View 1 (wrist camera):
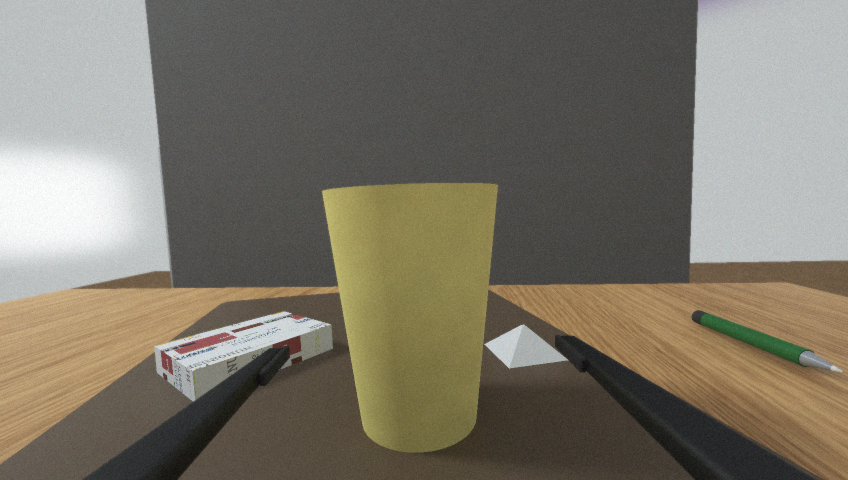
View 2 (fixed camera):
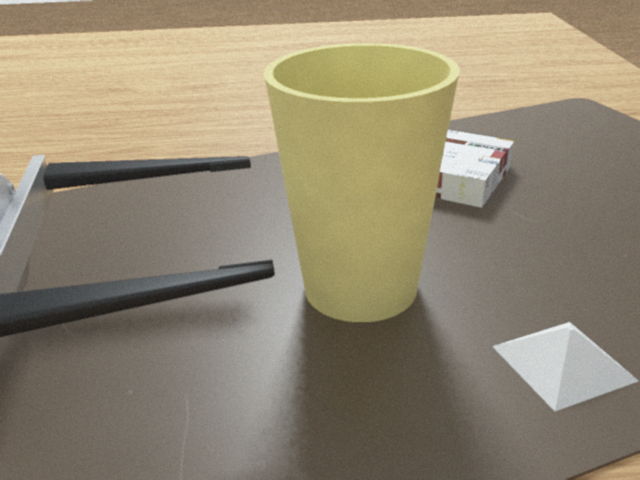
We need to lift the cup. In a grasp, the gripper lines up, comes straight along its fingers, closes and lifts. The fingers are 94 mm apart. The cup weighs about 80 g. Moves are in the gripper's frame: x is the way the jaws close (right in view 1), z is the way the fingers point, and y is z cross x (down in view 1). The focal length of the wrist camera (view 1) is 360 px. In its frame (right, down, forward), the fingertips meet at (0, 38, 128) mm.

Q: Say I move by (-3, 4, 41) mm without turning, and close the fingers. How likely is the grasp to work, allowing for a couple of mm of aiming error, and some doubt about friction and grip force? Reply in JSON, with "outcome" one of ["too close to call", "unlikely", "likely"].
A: {"outcome": "likely"}

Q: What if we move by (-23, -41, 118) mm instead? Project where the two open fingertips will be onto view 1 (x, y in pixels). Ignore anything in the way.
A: (313, 223) and (453, 218)

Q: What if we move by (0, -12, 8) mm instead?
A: (295, 312) and (546, 302)
